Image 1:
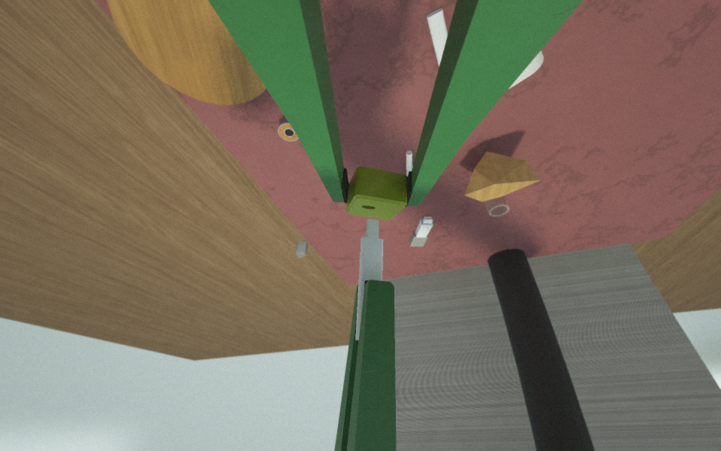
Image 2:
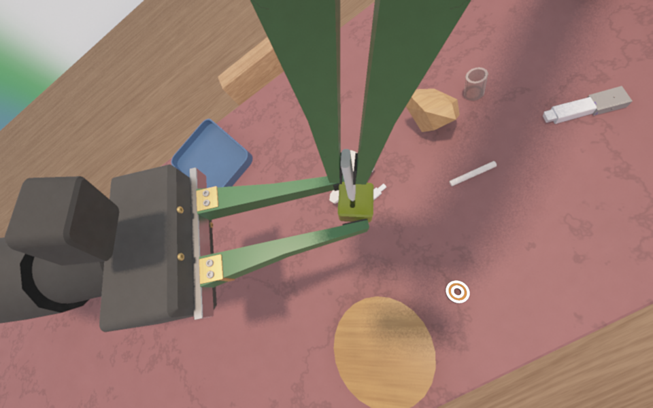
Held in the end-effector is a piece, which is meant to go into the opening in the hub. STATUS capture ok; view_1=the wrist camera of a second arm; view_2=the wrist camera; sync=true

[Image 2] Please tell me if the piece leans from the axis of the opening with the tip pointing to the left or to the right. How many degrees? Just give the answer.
3.5° right
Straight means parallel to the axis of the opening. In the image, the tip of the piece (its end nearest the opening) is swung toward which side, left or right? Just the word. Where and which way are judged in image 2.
right
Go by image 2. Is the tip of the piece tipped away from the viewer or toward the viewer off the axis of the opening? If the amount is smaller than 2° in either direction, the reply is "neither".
neither
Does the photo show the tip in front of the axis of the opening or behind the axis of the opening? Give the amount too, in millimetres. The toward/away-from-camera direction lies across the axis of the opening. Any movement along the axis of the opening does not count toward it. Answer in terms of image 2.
2.6 mm behind
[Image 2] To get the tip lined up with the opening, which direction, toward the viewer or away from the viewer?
Toward
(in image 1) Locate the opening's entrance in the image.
(368, 207)
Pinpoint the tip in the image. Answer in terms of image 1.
(372, 220)
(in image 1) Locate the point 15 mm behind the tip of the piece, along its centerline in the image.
(371, 249)
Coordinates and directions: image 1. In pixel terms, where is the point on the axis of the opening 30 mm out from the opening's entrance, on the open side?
(364, 267)
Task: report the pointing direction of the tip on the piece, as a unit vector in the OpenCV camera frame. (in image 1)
[0.05, -0.93, 0.37]
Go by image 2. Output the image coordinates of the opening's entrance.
(352, 203)
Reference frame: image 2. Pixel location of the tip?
(352, 196)
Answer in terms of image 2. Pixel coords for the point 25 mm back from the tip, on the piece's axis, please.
(350, 182)
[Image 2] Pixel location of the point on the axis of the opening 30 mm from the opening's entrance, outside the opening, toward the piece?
(352, 187)
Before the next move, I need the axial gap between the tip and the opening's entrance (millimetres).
6.6
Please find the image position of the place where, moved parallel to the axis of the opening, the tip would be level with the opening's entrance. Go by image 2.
(352, 200)
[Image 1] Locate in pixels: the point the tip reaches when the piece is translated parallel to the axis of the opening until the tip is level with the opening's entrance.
(373, 208)
